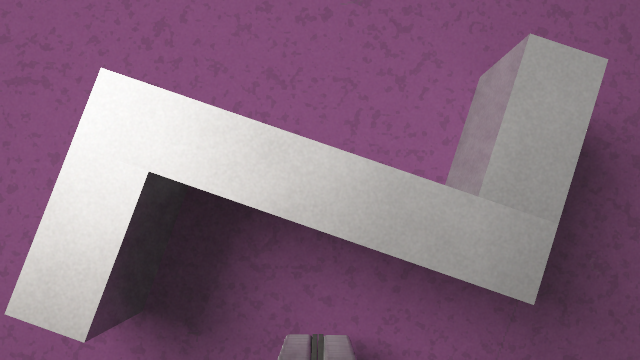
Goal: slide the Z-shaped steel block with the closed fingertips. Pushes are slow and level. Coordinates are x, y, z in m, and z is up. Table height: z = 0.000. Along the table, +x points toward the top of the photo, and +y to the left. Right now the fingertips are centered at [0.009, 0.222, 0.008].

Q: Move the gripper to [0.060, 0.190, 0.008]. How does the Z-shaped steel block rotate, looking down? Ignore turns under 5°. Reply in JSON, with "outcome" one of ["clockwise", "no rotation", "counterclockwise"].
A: {"outcome": "counterclockwise"}

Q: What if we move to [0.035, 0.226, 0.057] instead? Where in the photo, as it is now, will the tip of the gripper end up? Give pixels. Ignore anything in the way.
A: [285, 244]
